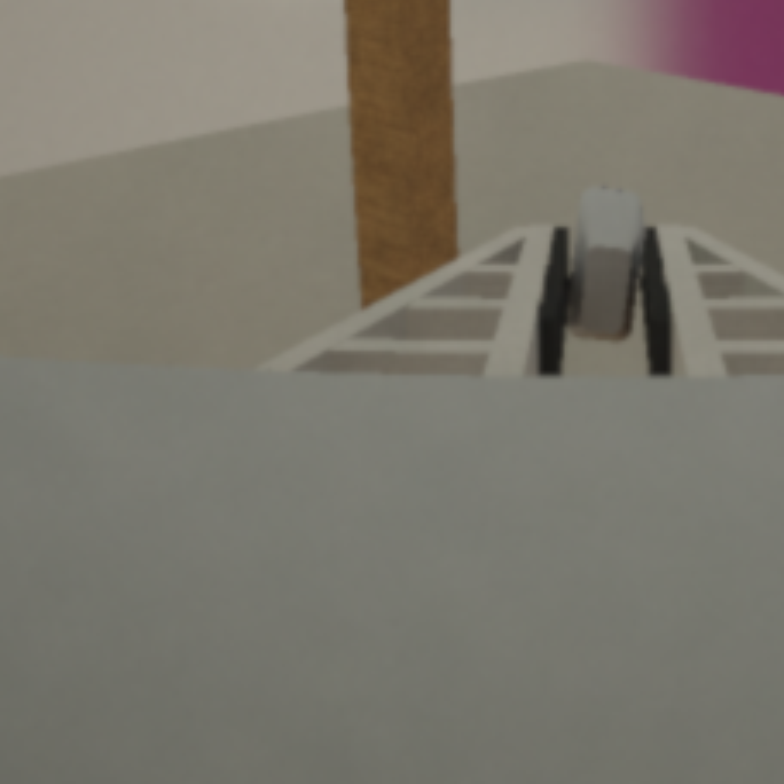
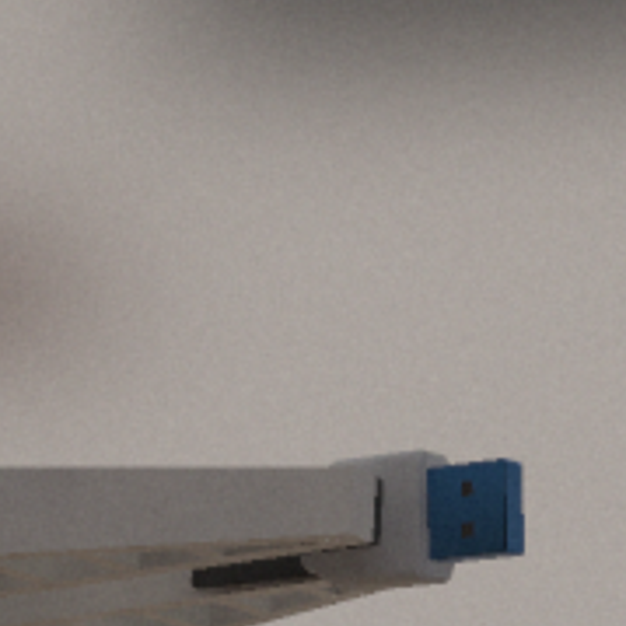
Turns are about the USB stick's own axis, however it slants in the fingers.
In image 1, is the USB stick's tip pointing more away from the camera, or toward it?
away

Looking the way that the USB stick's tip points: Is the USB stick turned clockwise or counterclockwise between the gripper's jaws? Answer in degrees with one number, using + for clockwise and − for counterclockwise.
+7
